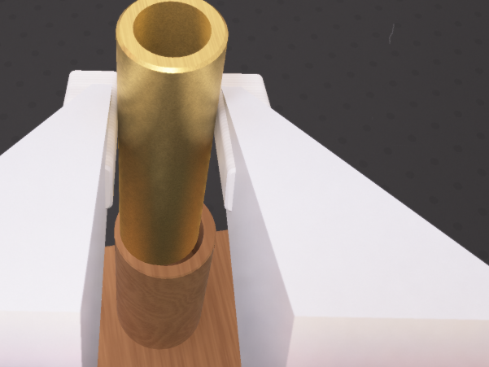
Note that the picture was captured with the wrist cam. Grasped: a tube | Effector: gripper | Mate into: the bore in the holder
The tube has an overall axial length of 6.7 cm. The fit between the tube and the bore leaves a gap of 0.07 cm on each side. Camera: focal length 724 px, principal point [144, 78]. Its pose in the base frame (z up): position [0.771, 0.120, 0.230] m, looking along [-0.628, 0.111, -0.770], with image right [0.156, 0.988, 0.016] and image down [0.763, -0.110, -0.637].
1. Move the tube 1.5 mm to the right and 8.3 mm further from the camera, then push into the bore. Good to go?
Yes. It's already straight, so go ahead.
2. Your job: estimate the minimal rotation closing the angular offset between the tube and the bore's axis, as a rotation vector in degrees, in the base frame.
[0, 1, 0]
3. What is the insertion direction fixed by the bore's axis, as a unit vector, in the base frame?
[0.00, 0.00, -1.00]
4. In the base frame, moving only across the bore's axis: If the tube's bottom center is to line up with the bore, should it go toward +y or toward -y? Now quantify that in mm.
+y, 3.5 mm
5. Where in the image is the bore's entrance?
[165, 229]
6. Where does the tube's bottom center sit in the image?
[159, 228]
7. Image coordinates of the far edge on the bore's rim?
[167, 196]
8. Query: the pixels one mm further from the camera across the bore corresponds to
3.4
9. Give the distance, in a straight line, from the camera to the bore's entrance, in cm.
19.4 cm
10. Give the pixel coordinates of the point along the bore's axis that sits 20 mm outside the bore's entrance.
[168, 190]
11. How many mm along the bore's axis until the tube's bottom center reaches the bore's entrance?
16.1 mm
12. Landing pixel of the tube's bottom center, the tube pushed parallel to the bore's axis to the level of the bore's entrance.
[157, 258]
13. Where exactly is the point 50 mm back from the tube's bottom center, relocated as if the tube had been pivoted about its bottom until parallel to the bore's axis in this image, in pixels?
[167, 99]
